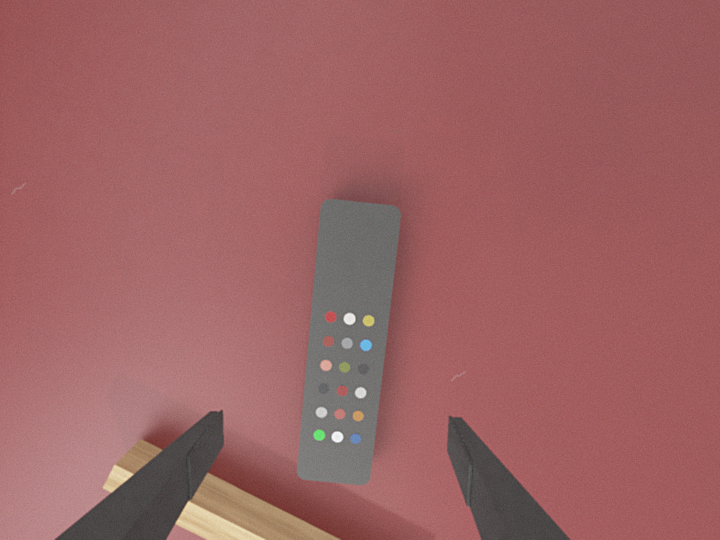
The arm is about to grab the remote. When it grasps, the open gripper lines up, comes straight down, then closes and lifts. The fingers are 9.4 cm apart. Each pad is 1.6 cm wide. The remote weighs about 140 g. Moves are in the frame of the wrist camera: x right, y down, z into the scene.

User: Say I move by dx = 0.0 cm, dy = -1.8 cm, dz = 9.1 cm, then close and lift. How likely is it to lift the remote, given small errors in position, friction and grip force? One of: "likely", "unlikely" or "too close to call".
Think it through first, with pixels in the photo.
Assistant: Open fingertips: [271, 344] and [417, 347]
Their height above the table: 1.7 cm
Way in: clear.
The fingers overlap it by 0.3 cm from their tips.
Width at the pads: 5.0 cm
Once gripped, the pads press on it about 5° from head-on.
Weight: about 140 g
Center of mass: [347, 344], 0.2 cm horizontally from the middle of where it's gripped
The pads can hold that.
Answer: likely

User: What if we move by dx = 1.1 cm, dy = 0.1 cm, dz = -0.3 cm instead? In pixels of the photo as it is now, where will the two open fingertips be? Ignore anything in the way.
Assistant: [248, 432] and [475, 437]

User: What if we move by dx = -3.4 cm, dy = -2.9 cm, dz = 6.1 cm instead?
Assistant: [199, 335] and [365, 339]

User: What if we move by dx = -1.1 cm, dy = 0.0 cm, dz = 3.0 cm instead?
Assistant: [221, 404] and [412, 408]

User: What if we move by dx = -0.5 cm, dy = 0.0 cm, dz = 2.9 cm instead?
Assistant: [232, 405] and [424, 409]
